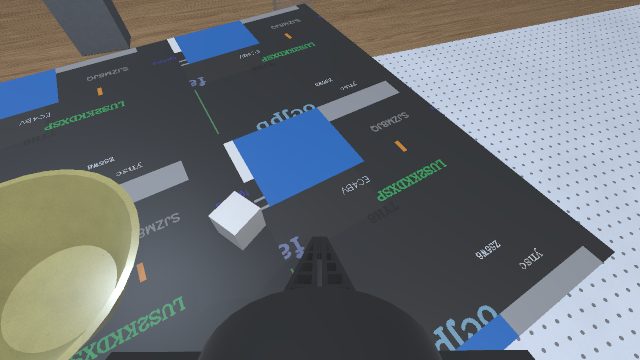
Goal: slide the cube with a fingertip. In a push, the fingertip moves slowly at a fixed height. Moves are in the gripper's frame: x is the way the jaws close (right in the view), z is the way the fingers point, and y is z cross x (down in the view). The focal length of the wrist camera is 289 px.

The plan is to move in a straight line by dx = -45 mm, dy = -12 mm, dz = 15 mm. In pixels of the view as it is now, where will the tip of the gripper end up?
[246, 211]

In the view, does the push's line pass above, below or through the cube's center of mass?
Above it

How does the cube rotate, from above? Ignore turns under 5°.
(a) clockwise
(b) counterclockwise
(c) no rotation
b

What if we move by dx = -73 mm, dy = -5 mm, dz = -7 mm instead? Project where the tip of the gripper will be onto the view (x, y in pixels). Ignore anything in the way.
[185, 238]
